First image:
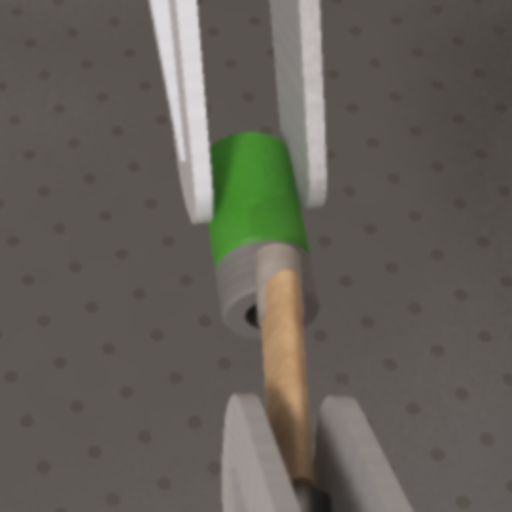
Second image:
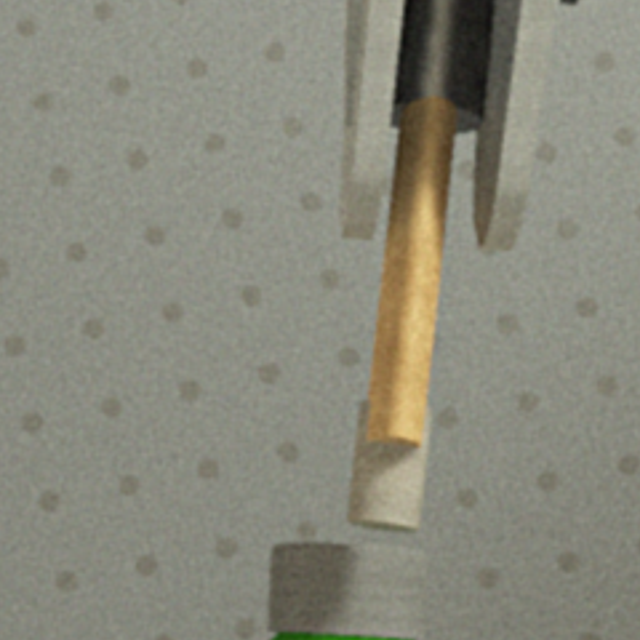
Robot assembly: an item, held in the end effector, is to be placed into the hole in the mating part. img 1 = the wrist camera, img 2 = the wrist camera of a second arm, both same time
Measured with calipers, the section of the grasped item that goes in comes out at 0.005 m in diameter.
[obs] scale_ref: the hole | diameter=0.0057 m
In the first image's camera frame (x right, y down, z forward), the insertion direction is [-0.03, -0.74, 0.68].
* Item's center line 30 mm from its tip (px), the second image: [428, 115]
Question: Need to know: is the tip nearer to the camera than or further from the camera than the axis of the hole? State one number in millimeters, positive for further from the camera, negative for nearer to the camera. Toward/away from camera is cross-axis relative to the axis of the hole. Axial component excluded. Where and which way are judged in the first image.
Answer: -13.0
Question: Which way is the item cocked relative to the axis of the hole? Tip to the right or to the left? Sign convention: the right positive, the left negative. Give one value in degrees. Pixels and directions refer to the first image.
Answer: 5.4
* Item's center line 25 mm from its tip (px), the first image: [290, 460]
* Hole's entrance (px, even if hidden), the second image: [348, 547]
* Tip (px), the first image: [277, 255]
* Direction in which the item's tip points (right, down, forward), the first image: [0.06, -0.77, 0.64]
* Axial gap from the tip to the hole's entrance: 0.9 mm
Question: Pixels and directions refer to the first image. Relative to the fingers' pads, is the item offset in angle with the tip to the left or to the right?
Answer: Right
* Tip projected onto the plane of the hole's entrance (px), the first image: [275, 248]
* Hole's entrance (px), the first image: [271, 314]
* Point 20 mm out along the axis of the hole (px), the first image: [297, 466]
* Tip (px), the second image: [382, 526]
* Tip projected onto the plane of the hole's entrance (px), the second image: [382, 539]
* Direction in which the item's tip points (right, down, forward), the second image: [-0.15, 0.97, -0.19]
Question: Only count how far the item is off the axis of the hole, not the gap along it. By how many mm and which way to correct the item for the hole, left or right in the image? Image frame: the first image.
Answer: 1.8 mm left
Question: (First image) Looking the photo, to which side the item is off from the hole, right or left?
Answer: Right
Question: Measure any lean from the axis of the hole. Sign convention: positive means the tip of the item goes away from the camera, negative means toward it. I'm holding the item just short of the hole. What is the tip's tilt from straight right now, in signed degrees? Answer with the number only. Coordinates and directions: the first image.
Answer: -1.7
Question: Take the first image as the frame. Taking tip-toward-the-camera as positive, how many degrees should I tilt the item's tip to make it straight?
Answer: -1.7 degrees
